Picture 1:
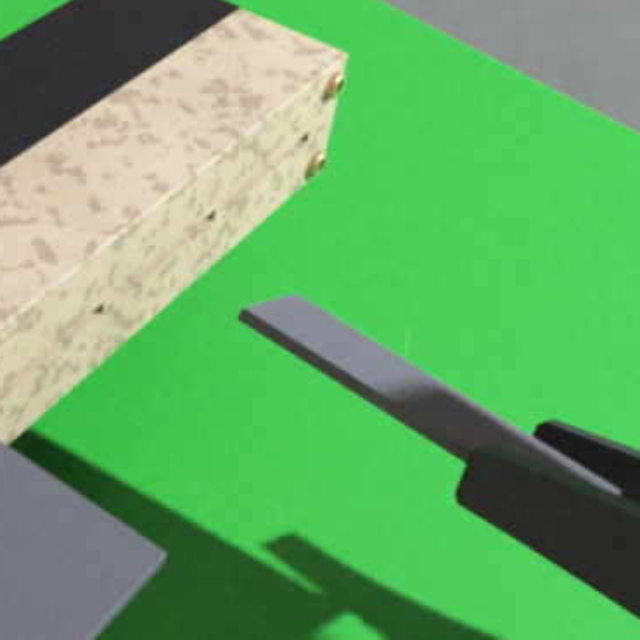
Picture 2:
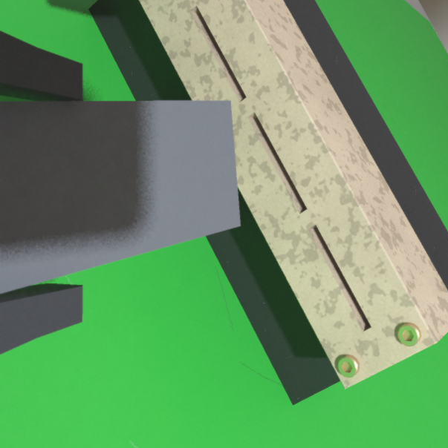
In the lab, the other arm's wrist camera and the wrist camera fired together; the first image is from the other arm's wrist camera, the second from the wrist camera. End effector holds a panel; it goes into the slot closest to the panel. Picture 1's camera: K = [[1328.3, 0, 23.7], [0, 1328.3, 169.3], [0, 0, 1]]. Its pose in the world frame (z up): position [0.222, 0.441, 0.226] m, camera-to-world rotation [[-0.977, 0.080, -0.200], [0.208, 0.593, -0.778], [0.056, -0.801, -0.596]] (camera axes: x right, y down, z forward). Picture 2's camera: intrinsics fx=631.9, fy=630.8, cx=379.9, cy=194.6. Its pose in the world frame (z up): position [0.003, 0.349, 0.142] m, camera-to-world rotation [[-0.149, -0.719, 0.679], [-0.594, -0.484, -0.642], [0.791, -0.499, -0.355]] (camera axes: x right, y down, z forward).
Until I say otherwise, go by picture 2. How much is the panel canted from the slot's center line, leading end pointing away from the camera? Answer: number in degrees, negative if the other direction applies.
-4
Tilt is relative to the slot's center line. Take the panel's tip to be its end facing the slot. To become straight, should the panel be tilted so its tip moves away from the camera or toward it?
It should be tilted so its tip moves away from the camera.
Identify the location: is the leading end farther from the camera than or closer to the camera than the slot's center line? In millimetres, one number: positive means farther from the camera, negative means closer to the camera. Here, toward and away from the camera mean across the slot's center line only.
0
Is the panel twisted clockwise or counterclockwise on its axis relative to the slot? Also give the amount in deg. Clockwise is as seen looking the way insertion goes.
Clockwise, 30 degrees
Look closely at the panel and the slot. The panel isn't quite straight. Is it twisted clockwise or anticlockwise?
clockwise
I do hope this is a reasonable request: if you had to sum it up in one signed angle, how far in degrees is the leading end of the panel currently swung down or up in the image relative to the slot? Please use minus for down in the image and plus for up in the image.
+4°
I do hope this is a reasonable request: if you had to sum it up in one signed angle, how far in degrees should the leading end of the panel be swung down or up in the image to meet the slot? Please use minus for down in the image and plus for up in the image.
-4°
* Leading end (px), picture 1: (267, 304)
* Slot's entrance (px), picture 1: (169, 252)
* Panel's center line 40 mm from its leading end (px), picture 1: (456, 422)
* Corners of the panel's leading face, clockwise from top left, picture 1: (242, 307), (295, 292), (289, 302), (236, 318)
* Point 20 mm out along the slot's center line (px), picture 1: (254, 299)
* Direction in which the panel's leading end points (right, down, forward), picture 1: [-0.77, -0.48, 0.41]
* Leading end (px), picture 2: (232, 163)
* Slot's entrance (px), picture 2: (277, 162)
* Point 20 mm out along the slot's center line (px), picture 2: (237, 164)
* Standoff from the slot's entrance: 23 mm
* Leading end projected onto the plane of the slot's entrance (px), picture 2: (277, 162)
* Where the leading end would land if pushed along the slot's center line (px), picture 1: (169, 252)
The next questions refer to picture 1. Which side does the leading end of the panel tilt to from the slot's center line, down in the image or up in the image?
Up
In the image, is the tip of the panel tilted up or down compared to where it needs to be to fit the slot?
up
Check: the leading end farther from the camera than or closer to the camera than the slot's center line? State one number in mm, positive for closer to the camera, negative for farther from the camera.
0
